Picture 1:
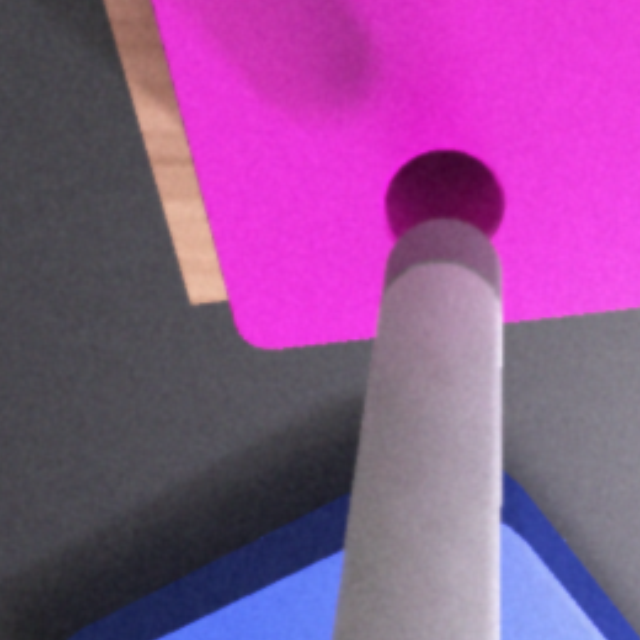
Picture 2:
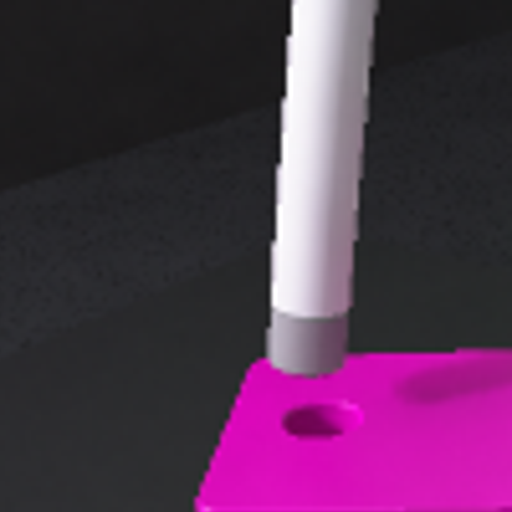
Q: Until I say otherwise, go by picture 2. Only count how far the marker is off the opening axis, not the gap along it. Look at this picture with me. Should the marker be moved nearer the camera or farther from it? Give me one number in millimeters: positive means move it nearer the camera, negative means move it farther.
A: +0.7 mm

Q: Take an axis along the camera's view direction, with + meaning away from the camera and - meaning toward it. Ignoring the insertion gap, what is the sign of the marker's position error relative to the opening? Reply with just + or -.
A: +

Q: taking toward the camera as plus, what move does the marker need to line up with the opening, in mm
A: +0.7 mm

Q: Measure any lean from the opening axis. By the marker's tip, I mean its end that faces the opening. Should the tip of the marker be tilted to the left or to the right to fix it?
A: The tip should be tilted to the right.

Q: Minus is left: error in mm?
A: -2.1 mm

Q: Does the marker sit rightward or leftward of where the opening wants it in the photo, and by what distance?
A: Leftward, 2.1 mm
